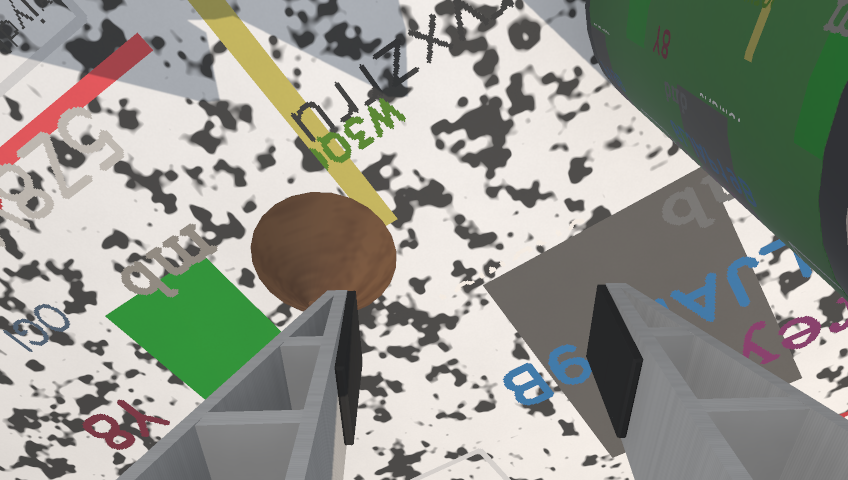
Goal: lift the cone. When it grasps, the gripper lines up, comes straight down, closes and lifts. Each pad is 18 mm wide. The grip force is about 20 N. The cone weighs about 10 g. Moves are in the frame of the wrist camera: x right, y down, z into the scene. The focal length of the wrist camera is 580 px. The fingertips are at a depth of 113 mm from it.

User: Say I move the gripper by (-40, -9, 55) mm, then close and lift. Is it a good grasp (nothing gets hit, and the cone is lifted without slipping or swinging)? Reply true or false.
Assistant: false
